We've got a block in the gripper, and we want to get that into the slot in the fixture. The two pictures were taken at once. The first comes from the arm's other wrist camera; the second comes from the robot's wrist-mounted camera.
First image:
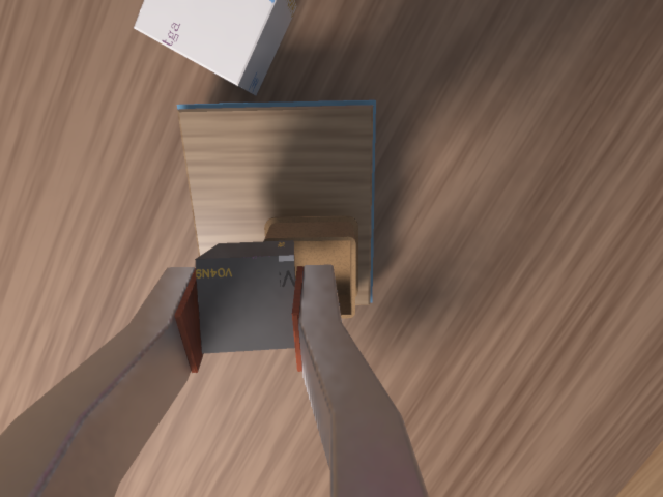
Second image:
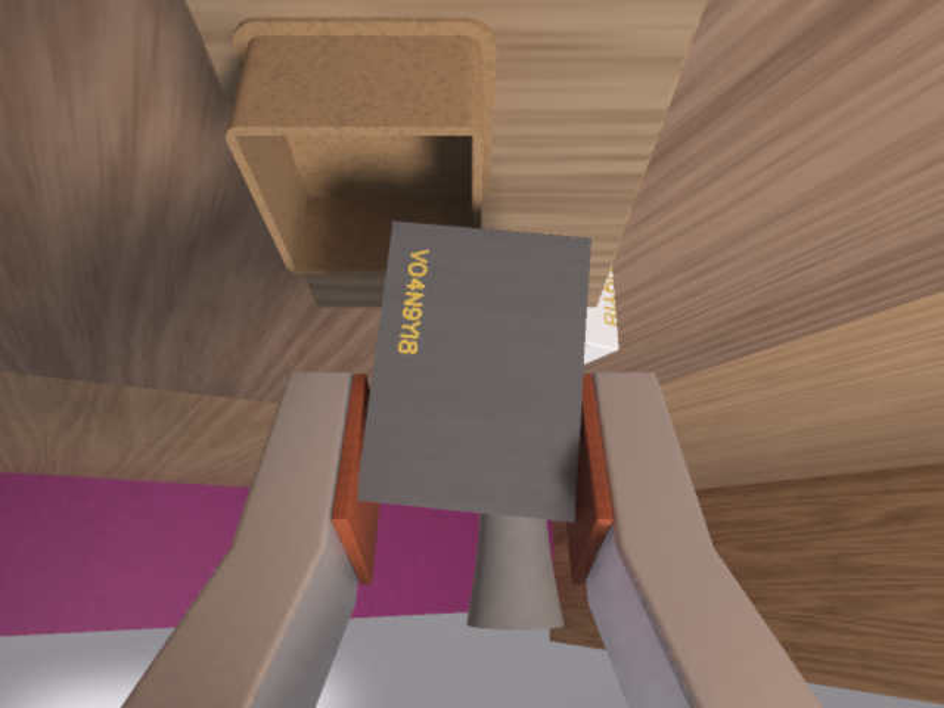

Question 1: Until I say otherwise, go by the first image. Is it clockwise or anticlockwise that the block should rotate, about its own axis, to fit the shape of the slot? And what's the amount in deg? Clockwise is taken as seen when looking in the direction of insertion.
0°

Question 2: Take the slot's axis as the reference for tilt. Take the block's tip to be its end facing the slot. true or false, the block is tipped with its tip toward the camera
false

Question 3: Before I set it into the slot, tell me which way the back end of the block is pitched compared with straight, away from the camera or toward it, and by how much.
Toward the camera by 15°

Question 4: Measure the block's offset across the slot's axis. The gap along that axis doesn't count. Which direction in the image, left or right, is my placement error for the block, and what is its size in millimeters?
Left, 19 mm

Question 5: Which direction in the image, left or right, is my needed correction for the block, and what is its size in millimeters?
Right, 19 mm
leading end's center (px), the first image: (258, 278)
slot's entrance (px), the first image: (310, 279)
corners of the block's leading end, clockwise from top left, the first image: (218, 243), (293, 240), (296, 312), (223, 316)
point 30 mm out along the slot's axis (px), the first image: (305, 322)
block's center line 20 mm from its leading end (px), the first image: (253, 291)
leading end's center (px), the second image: (490, 264)
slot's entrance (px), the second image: (371, 213)
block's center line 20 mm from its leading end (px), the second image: (477, 393)
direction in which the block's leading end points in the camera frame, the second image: [0.10, -0.97, 0.21]
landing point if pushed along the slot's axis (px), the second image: (489, 229)
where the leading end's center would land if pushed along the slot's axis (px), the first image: (261, 270)

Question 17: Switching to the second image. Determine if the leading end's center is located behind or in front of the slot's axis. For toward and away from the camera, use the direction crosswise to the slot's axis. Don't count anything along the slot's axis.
behind

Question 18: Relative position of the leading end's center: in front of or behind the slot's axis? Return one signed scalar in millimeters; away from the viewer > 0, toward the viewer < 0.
3
